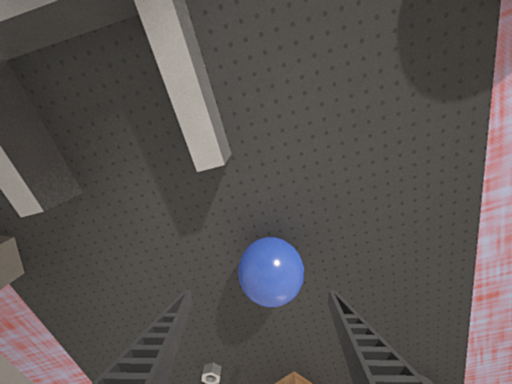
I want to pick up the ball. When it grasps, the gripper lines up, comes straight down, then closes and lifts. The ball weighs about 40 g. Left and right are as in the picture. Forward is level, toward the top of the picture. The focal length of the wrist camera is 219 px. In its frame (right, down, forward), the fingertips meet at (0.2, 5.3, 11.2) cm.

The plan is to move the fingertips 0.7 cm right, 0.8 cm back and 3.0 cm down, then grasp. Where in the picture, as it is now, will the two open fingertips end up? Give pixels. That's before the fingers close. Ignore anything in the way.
(216, 269) and (324, 269)

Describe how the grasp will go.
The fingers miss it, and close on air.

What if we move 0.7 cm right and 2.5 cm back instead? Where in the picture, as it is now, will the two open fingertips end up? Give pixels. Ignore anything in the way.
(209, 330) and (336, 331)

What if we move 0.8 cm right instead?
(207, 296) and (344, 296)
